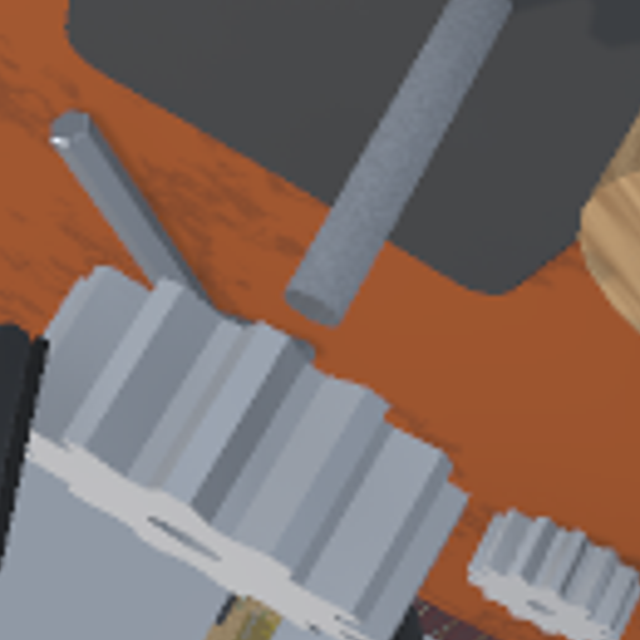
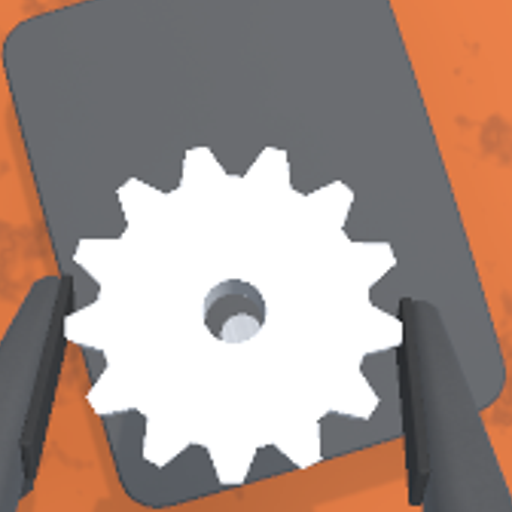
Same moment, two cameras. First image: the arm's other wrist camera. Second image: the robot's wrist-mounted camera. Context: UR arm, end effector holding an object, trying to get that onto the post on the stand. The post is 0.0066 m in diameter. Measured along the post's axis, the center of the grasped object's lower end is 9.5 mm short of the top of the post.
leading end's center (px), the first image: (270, 394)
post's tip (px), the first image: (311, 308)
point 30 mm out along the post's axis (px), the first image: (168, 561)
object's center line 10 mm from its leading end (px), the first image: (221, 477)
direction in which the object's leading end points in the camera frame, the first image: [0.51, -0.84, 0.17]
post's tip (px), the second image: (242, 335)
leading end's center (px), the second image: (233, 322)
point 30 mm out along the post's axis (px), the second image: (244, 331)
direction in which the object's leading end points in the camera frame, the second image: [0.02, 0.15, 0.99]
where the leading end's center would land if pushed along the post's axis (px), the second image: (233, 324)
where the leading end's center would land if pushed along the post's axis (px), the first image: (314, 317)

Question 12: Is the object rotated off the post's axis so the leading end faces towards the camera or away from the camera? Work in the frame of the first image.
towards

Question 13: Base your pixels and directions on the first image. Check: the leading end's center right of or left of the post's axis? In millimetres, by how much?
1 mm right

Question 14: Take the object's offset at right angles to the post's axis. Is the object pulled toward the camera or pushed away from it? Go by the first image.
pushed

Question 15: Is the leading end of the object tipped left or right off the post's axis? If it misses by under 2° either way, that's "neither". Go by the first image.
neither

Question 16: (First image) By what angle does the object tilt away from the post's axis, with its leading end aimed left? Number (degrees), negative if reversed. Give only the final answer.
-1
